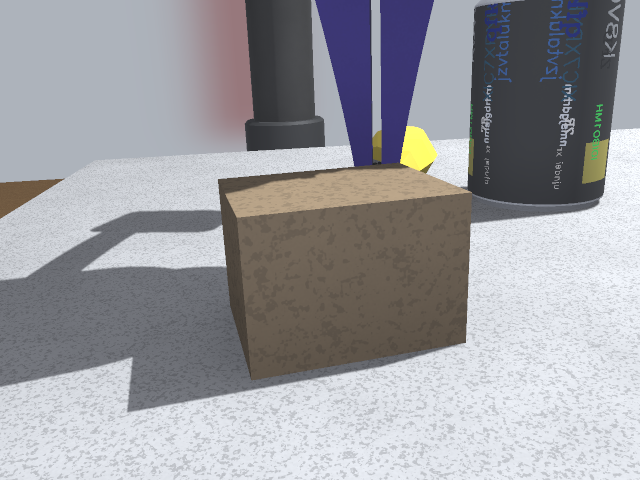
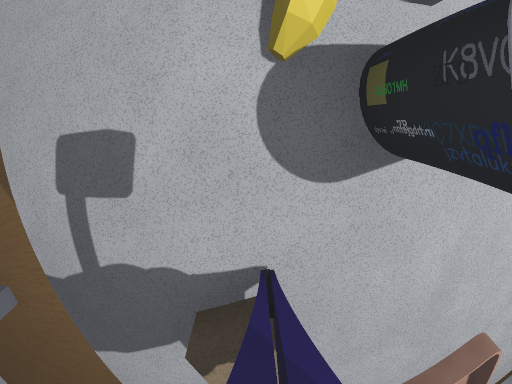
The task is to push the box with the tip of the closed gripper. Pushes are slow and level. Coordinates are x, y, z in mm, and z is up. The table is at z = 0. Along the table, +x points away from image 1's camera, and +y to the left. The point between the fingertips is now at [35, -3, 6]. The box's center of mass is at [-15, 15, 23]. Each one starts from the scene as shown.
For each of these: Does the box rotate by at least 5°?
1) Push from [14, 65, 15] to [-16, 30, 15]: Yes
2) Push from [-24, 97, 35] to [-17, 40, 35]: No
